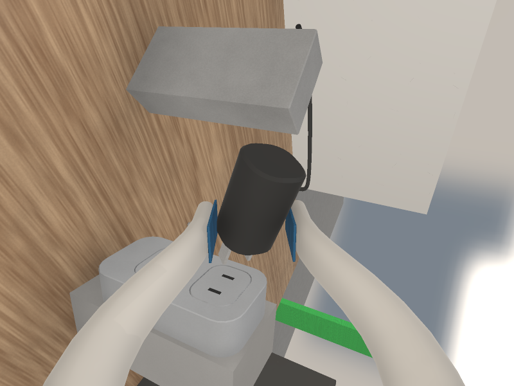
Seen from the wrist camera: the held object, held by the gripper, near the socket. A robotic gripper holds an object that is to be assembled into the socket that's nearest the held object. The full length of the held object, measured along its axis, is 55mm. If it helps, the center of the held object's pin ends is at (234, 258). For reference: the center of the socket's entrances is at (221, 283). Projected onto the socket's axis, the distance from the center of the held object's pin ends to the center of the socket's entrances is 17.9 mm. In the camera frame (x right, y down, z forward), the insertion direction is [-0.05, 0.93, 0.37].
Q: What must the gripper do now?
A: Swing the object's tail end 14.3° to the left and 13.9° further from the camera, pivoting on its tip. Roll it 34.9° anticlockwise, as seen from its tail end. Shift the object 5.7 mm to the left and 4.2 mm further from the camera. Then guide it straight in.
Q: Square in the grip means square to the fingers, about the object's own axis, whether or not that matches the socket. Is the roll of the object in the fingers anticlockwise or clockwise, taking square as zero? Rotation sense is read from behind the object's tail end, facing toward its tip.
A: anticlockwise
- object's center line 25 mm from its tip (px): (250, 218)
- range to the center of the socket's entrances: 17.2 cm
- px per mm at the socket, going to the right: 2.0
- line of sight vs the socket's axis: 52.5°
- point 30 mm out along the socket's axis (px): (222, 230)
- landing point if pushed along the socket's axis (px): (233, 289)
